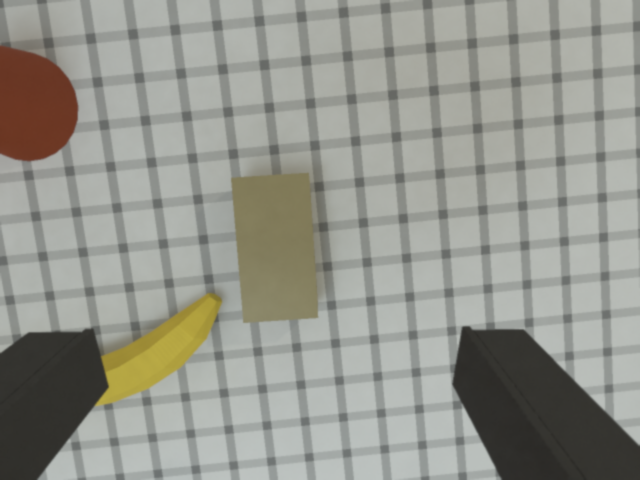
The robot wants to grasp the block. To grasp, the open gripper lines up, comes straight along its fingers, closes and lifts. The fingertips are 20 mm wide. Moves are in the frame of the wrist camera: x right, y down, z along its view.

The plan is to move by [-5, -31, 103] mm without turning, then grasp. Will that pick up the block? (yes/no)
yes

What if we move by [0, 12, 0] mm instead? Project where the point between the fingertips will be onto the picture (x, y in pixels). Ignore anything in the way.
[280, 399]

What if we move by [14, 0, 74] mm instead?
[326, 305]

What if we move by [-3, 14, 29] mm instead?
[282, 367]

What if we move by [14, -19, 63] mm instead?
[326, 269]
